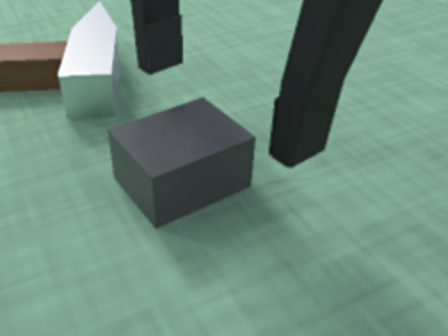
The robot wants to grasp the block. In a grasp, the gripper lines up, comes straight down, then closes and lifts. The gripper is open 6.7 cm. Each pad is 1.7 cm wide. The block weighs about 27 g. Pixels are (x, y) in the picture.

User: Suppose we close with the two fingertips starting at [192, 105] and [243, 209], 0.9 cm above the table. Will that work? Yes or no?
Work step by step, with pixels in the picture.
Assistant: Way in: clear.
The fingers overlap it by 1.4 cm from their tips.
Width at the pads: 3.6 cm
Once gripped, the pads press on it about 10° from head-on.
Weight: about 27 g
Center of mass: [181, 158], 1.5 cm horizontally from the middle of where it's gripped
The pads can hold that.
Answer: Yes
